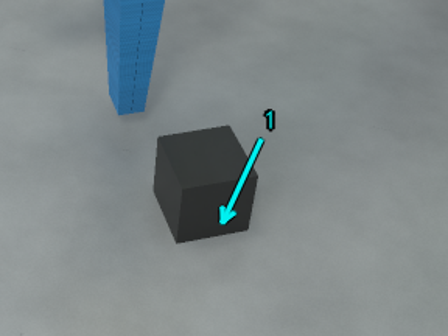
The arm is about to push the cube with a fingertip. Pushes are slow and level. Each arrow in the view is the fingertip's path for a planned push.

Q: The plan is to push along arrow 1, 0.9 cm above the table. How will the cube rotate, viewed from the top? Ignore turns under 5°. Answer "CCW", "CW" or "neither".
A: CW
